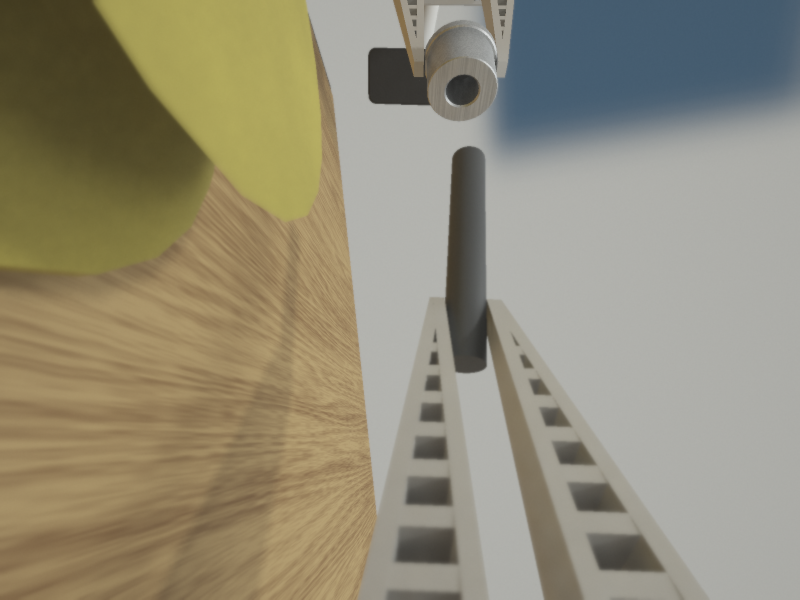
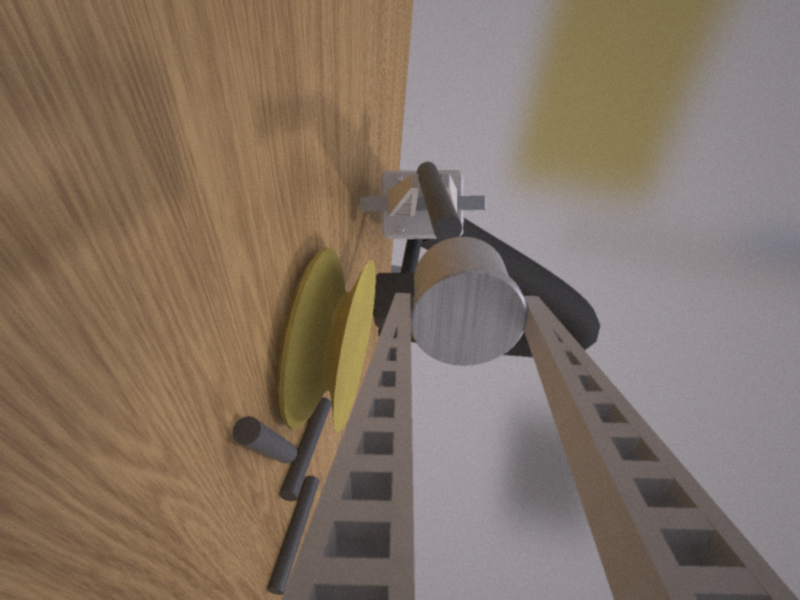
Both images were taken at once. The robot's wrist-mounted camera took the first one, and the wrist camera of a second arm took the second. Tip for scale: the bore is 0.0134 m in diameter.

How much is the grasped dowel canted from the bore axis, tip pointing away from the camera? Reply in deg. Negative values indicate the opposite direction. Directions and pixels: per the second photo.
1
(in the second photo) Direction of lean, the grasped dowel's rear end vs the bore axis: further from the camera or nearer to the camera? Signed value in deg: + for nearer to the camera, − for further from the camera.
1
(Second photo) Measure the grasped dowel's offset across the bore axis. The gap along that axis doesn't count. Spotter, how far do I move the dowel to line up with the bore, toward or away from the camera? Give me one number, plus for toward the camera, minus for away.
+1.8 mm
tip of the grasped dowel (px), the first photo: (468, 159)
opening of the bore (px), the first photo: (462, 91)
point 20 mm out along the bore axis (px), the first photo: (464, 122)
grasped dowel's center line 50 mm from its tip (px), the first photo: (466, 275)
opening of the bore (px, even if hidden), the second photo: (459, 277)
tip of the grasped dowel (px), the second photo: (448, 229)
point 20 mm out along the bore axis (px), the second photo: (453, 250)
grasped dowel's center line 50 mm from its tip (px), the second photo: (433, 188)
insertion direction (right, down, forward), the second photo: [-0.01, 0.54, -0.84]
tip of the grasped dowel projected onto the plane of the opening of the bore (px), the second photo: (458, 282)
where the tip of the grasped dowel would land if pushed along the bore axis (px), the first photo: (462, 87)
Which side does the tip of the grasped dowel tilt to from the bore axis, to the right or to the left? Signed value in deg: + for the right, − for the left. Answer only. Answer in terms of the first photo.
4
